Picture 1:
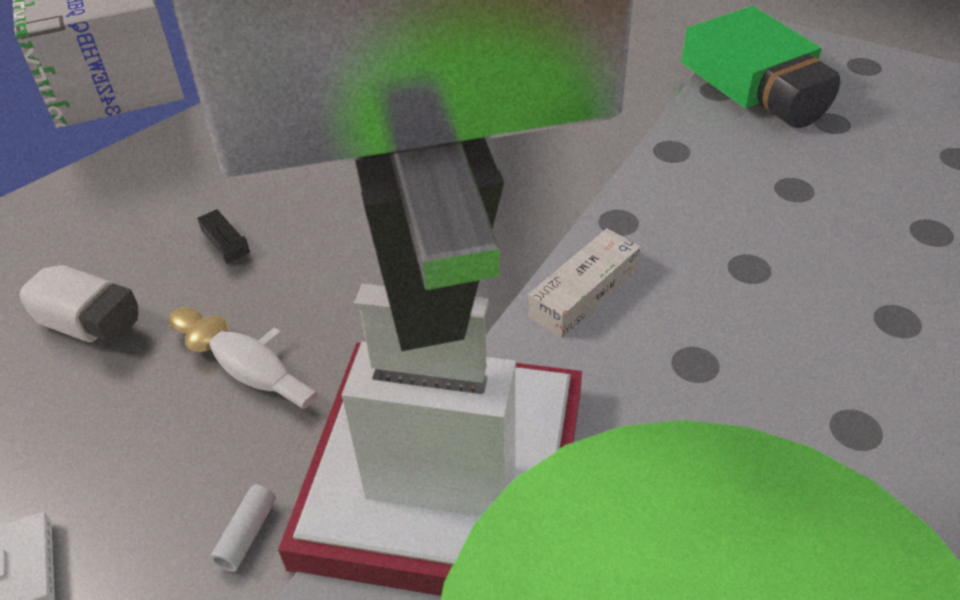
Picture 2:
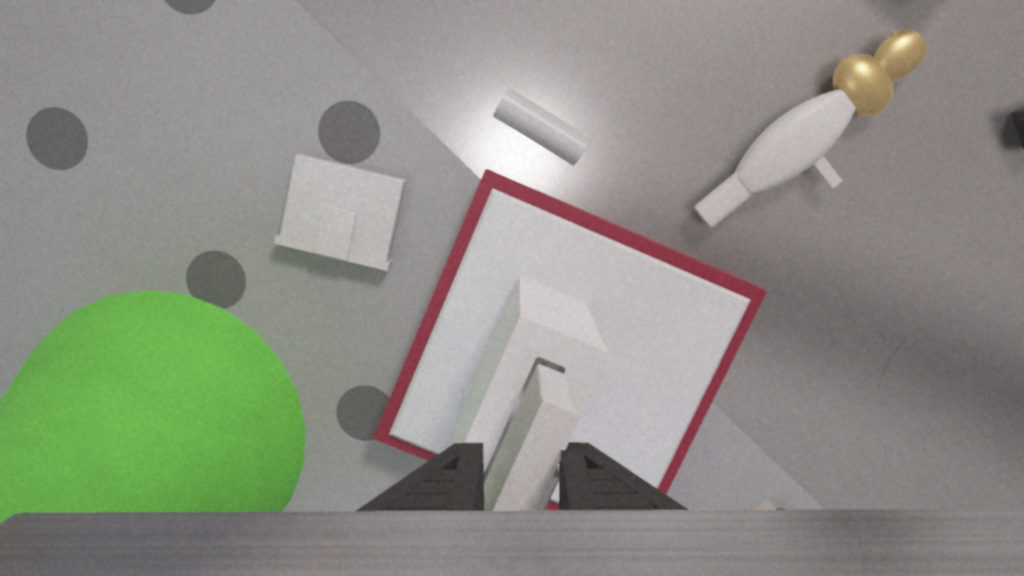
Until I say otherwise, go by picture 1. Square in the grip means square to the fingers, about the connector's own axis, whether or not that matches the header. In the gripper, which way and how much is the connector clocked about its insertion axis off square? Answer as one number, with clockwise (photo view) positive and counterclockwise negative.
23.7°

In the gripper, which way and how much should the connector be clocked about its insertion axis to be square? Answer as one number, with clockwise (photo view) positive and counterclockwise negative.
-23.7°

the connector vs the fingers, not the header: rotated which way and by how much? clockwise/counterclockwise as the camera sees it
clockwise, 23.7°
